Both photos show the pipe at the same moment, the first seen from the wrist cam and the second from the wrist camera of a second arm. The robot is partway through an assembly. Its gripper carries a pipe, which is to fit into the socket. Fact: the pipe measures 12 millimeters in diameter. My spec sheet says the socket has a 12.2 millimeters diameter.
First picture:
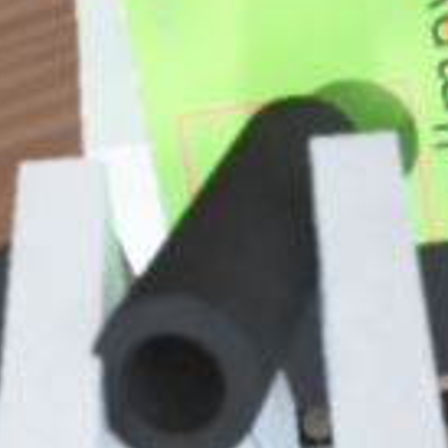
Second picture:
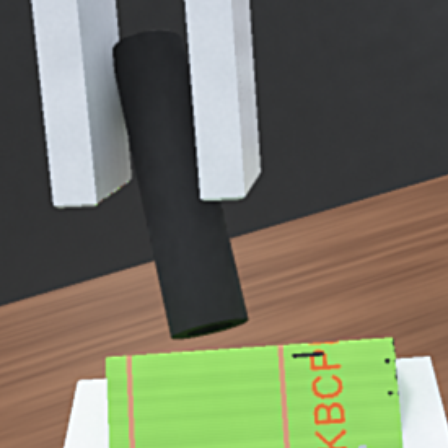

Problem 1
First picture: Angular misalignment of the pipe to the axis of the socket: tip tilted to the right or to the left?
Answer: Right
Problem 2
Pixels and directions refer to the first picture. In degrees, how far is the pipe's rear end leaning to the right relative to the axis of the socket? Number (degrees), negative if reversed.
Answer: -10.3
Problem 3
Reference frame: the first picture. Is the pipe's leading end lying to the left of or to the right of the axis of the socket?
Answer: Left
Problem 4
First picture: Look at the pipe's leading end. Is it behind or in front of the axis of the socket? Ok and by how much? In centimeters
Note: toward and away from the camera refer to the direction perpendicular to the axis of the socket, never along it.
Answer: 0.0 cm
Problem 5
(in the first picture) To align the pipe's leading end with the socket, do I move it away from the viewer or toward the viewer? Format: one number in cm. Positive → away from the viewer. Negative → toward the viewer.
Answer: 0.0
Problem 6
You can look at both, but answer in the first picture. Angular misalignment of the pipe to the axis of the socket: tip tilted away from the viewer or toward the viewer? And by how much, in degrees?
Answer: Away, 2.8 deg
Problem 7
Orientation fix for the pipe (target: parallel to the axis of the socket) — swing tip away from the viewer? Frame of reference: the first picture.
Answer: No
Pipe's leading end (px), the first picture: [301, 159]
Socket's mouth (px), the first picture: [351, 143]
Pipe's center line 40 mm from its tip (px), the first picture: [198, 340]
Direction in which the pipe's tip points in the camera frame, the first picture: [0.18, -0.15, 0.97]
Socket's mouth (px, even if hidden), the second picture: [241, 350]
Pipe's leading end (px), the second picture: [210, 329]
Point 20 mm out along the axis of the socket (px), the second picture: [233, 218]
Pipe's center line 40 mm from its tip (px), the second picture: [155, 85]
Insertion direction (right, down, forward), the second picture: [0.07, 0.98, -0.18]
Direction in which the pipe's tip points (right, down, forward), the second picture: [0.24, 0.94, -0.25]
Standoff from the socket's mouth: 0.4 cm
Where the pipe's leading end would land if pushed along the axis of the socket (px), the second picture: [211, 353]
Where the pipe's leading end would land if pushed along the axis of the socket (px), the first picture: [301, 145]
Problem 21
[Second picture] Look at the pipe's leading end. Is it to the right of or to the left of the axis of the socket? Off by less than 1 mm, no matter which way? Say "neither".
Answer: Left
